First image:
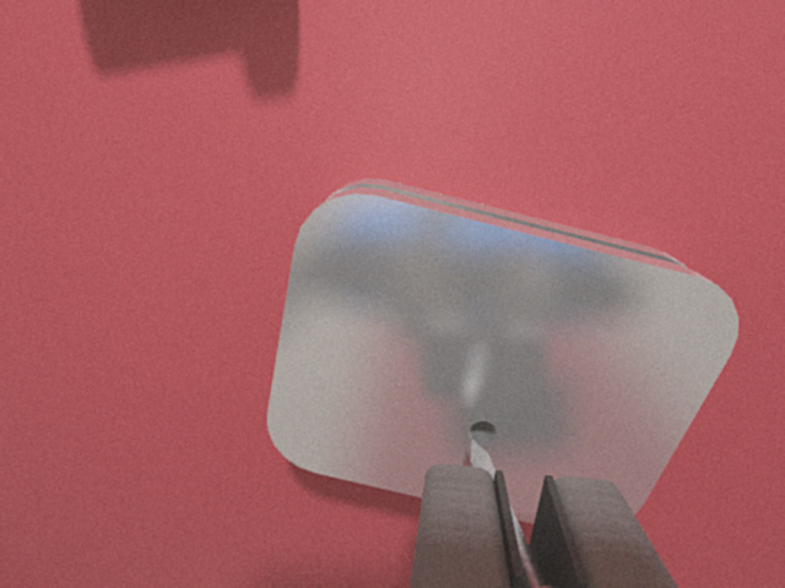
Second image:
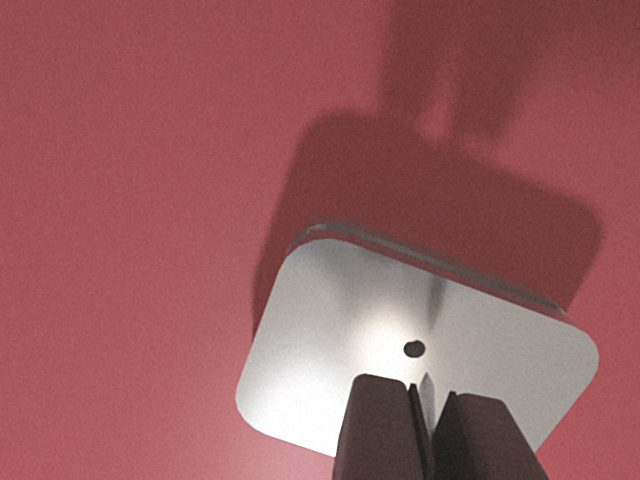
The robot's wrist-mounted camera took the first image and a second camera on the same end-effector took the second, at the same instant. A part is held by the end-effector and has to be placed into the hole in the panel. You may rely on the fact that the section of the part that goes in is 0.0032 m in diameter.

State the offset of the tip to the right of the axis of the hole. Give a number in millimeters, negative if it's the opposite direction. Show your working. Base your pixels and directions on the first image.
Tip at (472, 440), hole at (482, 432)
Gap along the axis ≈ 5.4 mm
Pushed straight in, it lands at (470, 423)
Its miss has a component of 10.6 px left
Scale that way ≈ 5.21 px/mm
Offset = 10.6 / 5.21 = 2.0 mm
Answer: -2.0

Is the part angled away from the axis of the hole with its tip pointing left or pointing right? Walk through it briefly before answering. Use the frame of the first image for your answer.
Tip at (472, 440)
20 mm back along its center line: (507, 525)
If it were straight, that would be at (483, 527)
The difference has a component of 23.7 px right
At about 6.98 px/mm, that's 23.7 / 6.98 = 3.4 mm
Its tail end leans asin(3.4 / 20) = 10° that way, so its tip points left
Answer: Left

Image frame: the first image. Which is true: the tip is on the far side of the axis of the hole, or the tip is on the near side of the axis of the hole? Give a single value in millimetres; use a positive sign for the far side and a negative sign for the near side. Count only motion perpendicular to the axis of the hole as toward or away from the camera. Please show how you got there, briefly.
The first image: tip at (472, 440), hole at (482, 432)
The second image: tip at (426, 372), hole at (414, 349)
Let g be the gap along the axis, d the offset away from the first image's camera, and s the offset to the right in the first image
s ≈ -2.0 mm
In the first image it looks 1.2 mm out along the axis: 0.6 g + 0.8 d + 0.01 s = 1.2
In the second image it looks 5.5 mm out along the axis: 0.58 g - 0.79 d - 0.19 s = 5.5
Solving: g = 5.4 mm, d = -2.5 mm
Answer: -2.5
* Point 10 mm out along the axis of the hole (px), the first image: (488, 467)
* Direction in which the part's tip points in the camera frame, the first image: [-0.10, -0.37, 0.93]
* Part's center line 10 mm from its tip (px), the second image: (427, 403)
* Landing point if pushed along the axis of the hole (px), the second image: (422, 358)

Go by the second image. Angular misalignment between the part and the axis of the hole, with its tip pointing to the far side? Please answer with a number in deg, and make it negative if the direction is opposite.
3

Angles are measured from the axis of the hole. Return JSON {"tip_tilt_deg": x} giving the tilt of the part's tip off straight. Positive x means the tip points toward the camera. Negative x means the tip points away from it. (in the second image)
{"tip_tilt_deg": -3}

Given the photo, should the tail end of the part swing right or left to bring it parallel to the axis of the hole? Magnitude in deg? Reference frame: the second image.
9° right

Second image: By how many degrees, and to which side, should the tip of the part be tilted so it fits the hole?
9° to the left
